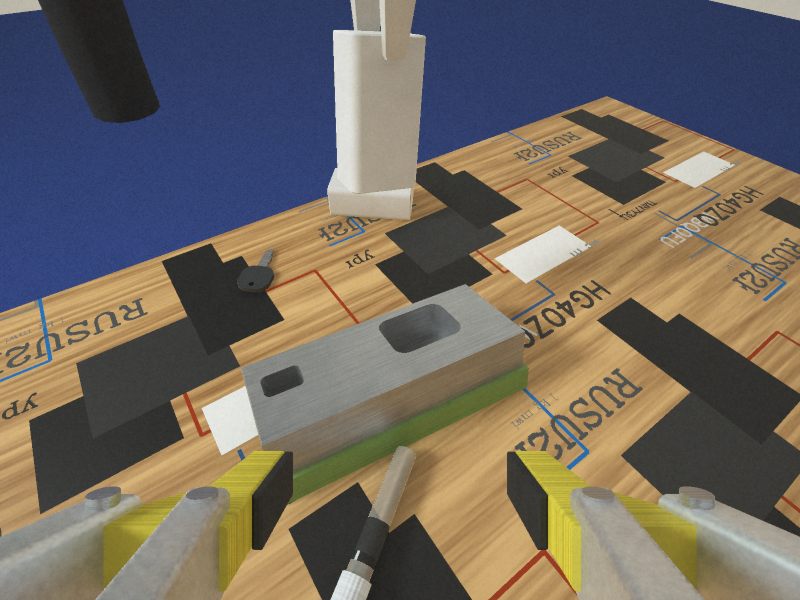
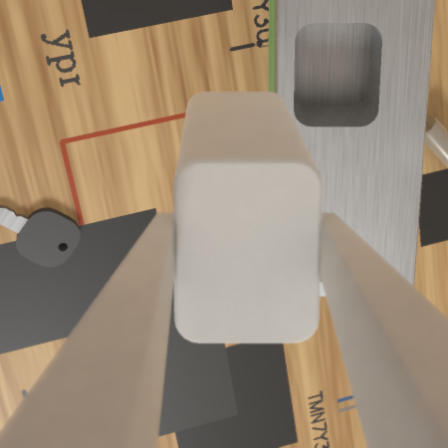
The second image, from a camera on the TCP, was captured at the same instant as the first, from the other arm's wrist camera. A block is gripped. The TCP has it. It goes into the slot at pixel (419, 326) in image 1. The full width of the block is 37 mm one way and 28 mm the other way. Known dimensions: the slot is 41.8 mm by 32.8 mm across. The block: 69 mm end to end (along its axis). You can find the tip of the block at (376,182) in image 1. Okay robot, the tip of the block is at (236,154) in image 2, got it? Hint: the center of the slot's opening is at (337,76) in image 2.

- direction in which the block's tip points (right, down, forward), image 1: [-0.05, 0.83, 0.56]
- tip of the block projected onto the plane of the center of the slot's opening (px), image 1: (391,296)
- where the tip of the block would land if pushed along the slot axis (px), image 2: (240,76)
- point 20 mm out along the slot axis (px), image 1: (416,298)
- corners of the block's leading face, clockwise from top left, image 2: (188,93), (283,93), (281,214), (189,214)

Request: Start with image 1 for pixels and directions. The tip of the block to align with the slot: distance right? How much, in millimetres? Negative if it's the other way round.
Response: +14.5

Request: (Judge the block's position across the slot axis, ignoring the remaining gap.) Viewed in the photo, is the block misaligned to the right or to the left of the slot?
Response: Left

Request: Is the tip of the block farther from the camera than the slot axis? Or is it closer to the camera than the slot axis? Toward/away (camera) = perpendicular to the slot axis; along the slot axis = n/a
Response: farther

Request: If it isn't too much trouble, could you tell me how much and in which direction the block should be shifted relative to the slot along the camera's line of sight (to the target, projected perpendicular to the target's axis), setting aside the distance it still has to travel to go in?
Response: 34.0 mm toward the camera
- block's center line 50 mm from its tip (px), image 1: (378,79)

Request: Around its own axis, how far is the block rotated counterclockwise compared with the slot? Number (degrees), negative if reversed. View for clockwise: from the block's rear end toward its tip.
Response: -1

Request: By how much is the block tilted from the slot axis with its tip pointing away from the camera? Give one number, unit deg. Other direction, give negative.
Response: 0
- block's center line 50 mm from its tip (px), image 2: (243,218)
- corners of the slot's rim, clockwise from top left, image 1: (374,324), (436,301), (466,329), (399,356)

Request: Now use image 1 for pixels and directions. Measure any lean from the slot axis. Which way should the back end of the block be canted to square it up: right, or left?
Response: It should be canted left.

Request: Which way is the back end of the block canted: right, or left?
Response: It's canted right.

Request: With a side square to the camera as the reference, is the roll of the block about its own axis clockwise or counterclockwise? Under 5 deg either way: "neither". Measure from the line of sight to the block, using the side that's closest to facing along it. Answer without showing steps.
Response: counterclockwise
